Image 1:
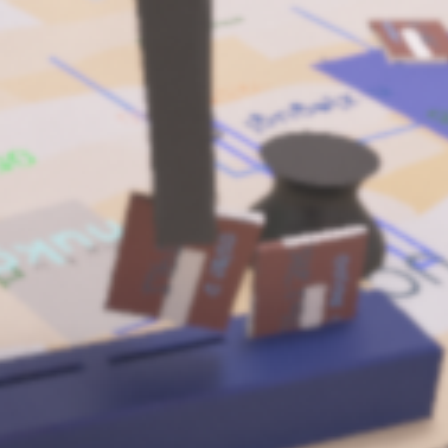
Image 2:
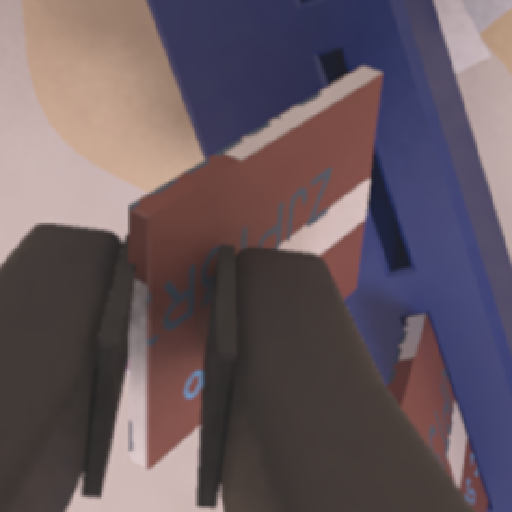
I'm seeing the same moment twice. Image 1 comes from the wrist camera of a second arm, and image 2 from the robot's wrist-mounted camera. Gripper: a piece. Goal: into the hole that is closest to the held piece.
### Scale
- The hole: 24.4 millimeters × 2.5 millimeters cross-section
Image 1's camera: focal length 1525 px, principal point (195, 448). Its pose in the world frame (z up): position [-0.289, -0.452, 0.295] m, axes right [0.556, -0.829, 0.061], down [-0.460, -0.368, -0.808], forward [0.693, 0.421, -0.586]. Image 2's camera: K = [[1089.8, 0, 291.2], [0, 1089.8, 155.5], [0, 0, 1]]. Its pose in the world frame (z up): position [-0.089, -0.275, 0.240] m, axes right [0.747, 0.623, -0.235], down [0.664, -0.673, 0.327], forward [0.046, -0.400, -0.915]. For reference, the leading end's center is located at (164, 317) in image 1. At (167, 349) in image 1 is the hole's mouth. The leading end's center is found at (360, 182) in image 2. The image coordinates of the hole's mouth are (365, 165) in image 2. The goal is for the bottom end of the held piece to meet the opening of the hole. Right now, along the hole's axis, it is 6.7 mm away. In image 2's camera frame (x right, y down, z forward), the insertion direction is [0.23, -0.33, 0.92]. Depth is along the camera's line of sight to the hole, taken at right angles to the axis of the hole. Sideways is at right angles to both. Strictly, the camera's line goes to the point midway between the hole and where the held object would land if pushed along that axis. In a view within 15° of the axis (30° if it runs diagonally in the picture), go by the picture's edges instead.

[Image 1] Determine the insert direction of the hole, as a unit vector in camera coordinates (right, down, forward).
[-0.06, 0.81, 0.59]
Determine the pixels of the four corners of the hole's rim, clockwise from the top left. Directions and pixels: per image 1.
(106, 357), (220, 335), (226, 341), (111, 363)
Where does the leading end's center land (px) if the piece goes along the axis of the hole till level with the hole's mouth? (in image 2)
(372, 159)
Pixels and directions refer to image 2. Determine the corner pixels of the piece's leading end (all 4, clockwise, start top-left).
(363, 65), (383, 72), (357, 287), (340, 279)
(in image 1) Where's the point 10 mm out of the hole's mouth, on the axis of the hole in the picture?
(169, 304)
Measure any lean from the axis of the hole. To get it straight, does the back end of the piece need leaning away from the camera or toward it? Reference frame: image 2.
Toward the camera
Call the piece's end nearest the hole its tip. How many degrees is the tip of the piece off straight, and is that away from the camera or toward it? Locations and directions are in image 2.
14°, toward the camera
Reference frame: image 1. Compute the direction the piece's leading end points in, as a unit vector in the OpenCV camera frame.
[-0.19, 0.54, 0.82]
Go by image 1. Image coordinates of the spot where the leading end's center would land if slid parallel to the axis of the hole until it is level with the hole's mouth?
(163, 347)
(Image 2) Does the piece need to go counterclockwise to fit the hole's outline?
Yes
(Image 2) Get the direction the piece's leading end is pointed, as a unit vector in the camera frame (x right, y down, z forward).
[0.57, -0.37, 0.74]
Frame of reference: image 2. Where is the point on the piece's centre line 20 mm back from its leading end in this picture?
(235, 275)
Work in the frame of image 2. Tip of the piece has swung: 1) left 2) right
2
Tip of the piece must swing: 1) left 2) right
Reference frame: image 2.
1
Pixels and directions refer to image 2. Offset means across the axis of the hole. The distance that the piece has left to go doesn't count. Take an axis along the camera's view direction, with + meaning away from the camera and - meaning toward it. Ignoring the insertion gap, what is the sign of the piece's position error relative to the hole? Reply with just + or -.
-
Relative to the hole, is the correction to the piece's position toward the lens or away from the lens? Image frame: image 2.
Away from the lens
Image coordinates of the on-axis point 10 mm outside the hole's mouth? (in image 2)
(347, 200)
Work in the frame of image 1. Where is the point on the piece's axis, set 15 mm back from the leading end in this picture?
(179, 268)
